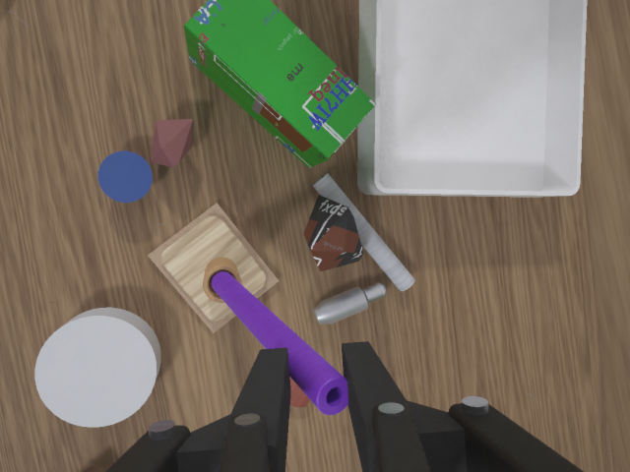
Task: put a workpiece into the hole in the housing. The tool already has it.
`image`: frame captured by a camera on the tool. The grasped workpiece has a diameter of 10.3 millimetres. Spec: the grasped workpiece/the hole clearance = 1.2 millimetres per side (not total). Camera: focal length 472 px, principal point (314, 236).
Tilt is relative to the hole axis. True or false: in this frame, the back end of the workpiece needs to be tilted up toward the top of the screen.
True

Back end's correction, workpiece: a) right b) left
b

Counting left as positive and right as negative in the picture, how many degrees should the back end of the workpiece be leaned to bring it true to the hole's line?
13.6°

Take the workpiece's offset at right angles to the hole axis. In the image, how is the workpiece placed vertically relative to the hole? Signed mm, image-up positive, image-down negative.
+1.2 mm

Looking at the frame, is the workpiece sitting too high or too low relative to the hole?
Too high
